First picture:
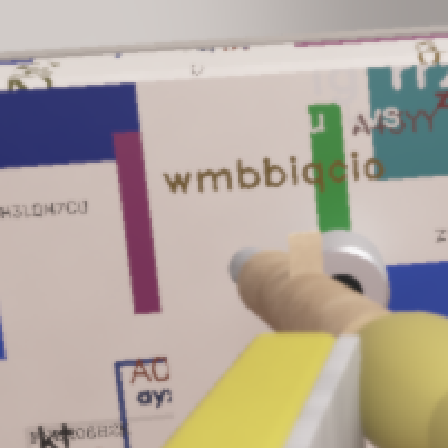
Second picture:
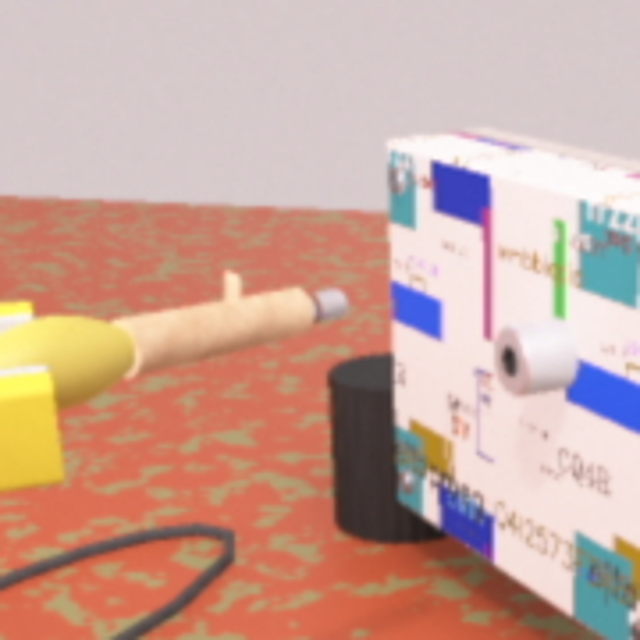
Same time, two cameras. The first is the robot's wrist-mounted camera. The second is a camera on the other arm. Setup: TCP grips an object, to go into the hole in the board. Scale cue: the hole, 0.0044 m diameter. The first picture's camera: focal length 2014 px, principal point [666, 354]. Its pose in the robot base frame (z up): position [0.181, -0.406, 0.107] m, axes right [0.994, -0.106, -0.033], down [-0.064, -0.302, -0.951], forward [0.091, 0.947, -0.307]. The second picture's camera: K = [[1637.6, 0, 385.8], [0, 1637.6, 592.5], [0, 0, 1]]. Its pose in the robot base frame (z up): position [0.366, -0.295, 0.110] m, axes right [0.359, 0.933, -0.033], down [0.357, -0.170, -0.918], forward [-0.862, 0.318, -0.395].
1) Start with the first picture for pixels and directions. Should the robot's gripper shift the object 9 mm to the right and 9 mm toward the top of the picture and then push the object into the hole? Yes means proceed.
No. That move goes the wrong way. Tilt the object's tail end 17 deg to the left, pivoting on its tip. Shift the object 9 mm to the right and 9 mm toward the bottom of the picture. Then guide it straight in.
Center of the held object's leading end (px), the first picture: [248, 267]
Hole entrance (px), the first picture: [341, 294]
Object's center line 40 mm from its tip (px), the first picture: [402, 374]
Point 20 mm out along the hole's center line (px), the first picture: [349, 350]
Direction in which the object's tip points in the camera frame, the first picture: [-0.46, -0.24, 0.85]
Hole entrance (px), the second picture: [509, 361]
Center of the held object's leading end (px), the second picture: [337, 303]
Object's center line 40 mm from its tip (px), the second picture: [84, 357]
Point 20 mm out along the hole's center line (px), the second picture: [378, 383]
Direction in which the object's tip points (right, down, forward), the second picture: [0.74, -0.27, 0.62]
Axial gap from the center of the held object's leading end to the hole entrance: 22 mm
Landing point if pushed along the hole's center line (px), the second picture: [479, 283]
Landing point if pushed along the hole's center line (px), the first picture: [250, 212]
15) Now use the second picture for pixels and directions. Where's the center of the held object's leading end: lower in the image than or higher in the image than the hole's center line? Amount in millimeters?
Higher, 11 mm
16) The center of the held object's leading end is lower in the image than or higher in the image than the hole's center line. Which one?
Higher
